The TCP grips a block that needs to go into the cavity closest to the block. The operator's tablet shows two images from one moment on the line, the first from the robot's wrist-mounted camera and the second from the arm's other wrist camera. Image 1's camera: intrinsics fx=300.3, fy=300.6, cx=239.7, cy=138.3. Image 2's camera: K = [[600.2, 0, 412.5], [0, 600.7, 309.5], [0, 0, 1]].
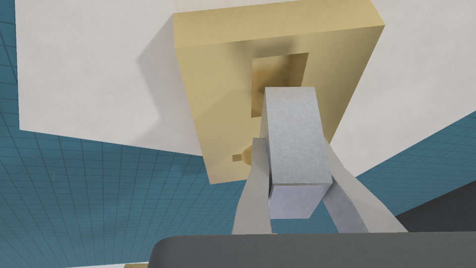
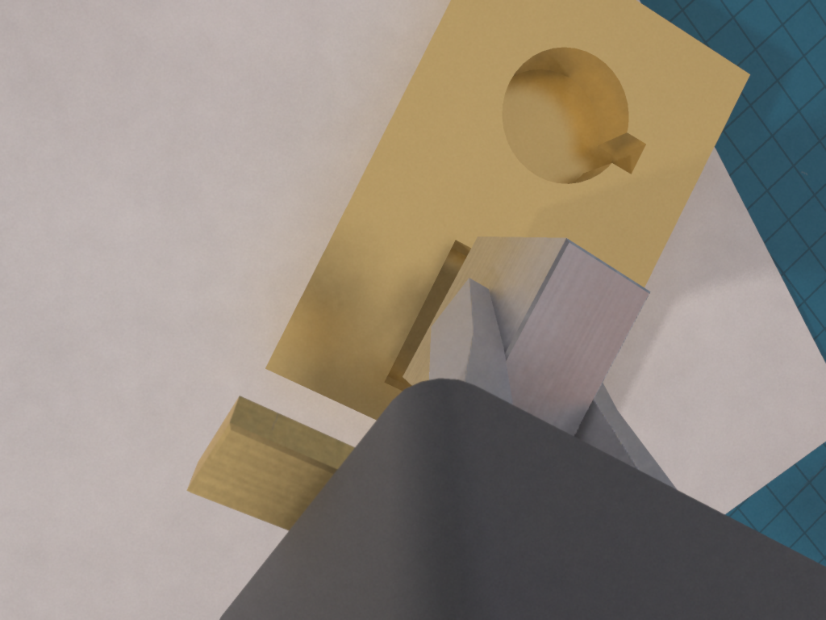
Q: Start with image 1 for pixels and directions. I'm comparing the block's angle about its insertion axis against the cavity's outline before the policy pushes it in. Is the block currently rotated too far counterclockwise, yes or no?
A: No.
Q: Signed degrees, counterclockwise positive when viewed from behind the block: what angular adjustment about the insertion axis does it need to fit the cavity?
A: +2
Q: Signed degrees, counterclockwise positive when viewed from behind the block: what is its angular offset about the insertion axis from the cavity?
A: -2
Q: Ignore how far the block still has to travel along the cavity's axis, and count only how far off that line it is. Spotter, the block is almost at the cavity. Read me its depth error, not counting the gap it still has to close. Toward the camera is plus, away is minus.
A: -3.3 mm
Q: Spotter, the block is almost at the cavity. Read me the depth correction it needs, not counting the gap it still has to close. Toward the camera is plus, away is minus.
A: +3.3 mm
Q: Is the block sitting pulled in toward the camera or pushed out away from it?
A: Pushed out away from the camera, 3.3 mm.
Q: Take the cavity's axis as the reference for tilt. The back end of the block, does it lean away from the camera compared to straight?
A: No
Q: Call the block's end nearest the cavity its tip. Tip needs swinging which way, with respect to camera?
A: Toward the camera.
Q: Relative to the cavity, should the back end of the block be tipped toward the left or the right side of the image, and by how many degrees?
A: Toward the right side, 7 degrees
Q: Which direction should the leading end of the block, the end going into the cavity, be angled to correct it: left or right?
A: left
